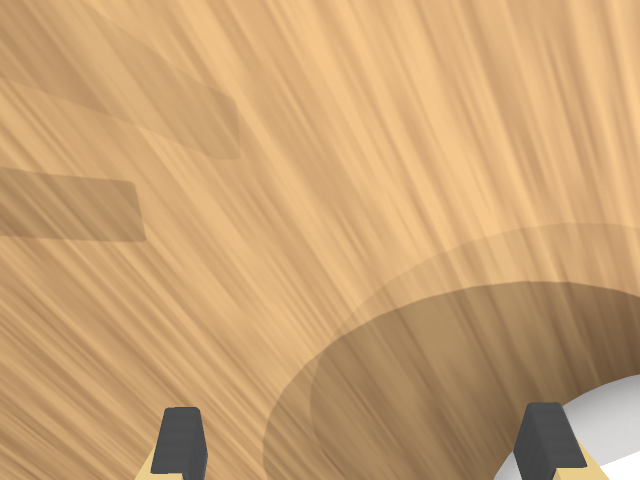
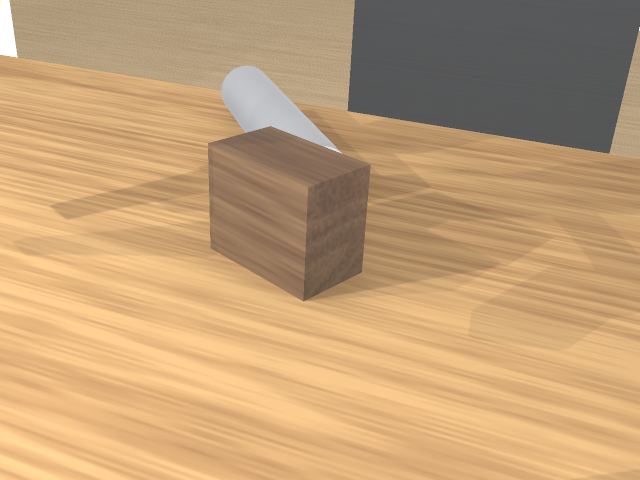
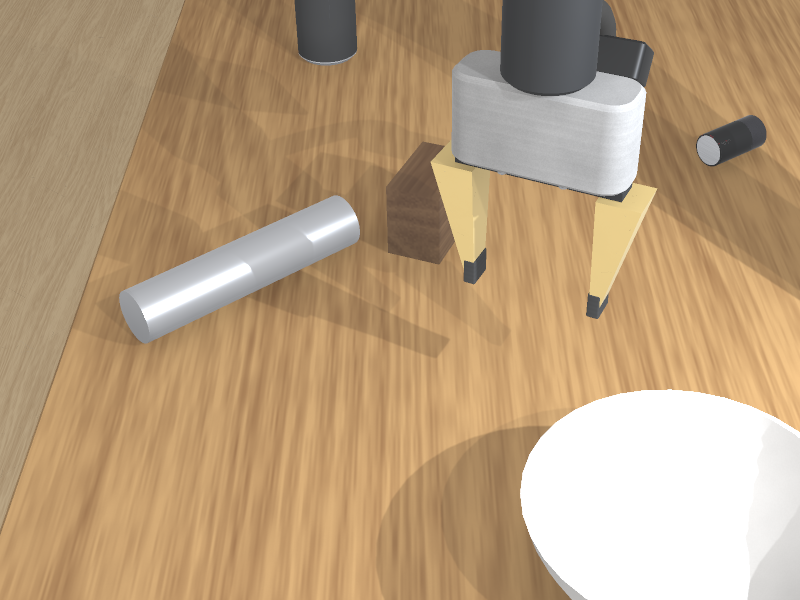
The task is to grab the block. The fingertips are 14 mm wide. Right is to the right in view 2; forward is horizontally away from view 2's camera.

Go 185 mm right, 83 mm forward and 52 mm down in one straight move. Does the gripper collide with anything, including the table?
Yes
